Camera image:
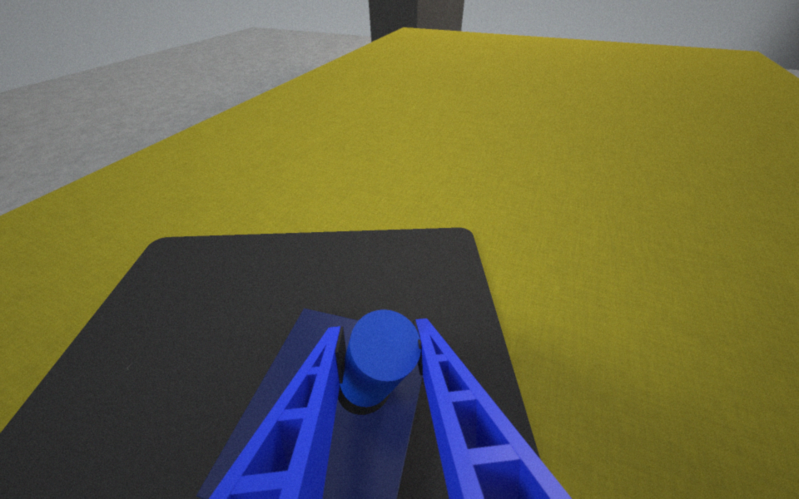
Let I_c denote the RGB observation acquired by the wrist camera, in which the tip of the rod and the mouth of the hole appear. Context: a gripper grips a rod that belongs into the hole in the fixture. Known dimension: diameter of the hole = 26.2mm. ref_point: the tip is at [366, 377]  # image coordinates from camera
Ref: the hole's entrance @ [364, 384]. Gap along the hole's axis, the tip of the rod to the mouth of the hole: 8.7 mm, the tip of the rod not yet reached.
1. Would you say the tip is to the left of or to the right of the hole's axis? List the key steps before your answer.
Tip at [366, 377], hole at [364, 384]
Gap along the axis ≈ 8.7 mm
Pushed straight in, it lands at [368, 385]
Its miss has a component of 4.0 px to the right
Scale that way ≈ 2.18 px/mm
Offset = 4.0 / 2.18 = 1.8 mm
Final answer: Right

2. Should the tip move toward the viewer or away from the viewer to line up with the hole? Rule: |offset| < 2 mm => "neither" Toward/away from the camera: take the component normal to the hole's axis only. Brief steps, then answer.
Tip at [366, 377], hole at [364, 384]
Gap along the axis ≈ 8.7 mm
Pushed straight in, it lands at [368, 385]
Its miss has a component of 1.8 px toward the viewer
Scale that way ≈ 2.11 px/mm
Offset = 1.8 / 2.11 = 0.9 mm
Final answer: neither

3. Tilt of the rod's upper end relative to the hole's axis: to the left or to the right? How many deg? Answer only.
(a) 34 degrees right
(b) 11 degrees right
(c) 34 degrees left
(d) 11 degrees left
b

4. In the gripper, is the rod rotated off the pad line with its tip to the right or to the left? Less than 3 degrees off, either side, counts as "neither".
Left

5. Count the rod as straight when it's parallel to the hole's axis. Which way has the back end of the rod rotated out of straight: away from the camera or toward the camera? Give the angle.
Toward the camera, 13°

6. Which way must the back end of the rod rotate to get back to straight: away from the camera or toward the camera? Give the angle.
Away from the camera, 13°
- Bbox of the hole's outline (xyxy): [336, 358, 391, 414]
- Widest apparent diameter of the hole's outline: 59 px
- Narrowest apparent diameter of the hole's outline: 53 px
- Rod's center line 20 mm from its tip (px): [373, 365]
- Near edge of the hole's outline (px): [371, 413]
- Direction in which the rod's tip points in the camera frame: [-0.23, 0.57, 0.79]
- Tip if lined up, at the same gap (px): [362, 377]
